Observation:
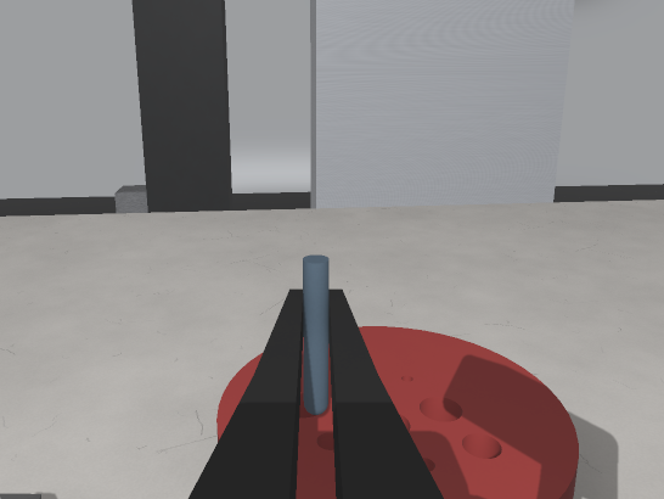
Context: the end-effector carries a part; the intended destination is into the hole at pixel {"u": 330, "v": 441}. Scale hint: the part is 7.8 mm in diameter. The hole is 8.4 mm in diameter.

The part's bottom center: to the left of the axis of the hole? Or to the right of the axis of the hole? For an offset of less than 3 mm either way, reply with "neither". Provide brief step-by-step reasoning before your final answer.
Bottom at (316, 412), hole at (330, 441)
Gap along the axis ≈ 5.3 mm
Pushed straight in, it lands at (316, 427)
Its miss has a component of 14.3 px left
Scale that way ≈ 3.18 px/mm
Offset = 14.3 / 3.18 = 4.5 mm
=> Left
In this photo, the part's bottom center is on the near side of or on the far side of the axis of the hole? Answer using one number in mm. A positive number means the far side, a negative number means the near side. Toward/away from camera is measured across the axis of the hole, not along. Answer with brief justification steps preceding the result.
Bottom at (316, 412), hole at (330, 441)
Gap along the axis ≈ 5.3 mm
Pushed straight in, it lands at (316, 427)
Its miss has a component of 13.8 px to the far side
Scale that way ≈ 2.03 px/mm
Offset = 13.8 / 2.03 = 6.8 mm
=> 6.8
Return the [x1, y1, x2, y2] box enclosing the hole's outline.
[316, 432, 343, 450]
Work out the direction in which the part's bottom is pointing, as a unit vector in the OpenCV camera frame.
[0.00, 0.97, 0.24]
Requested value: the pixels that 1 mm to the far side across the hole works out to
2.1
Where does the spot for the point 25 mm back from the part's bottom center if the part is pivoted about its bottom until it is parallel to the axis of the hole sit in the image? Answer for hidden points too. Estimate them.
(316, 340)
